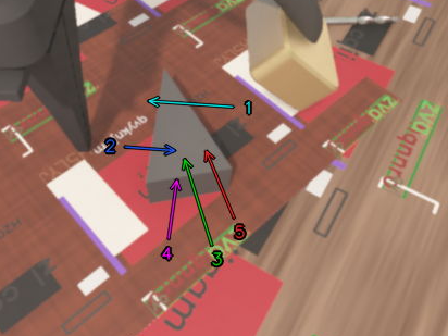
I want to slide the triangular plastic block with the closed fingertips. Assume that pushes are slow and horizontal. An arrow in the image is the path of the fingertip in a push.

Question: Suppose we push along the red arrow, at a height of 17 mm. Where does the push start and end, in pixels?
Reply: From [234, 218] to [206, 151]

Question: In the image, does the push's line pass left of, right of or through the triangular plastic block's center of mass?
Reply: Right of it

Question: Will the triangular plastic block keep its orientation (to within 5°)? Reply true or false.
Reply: false
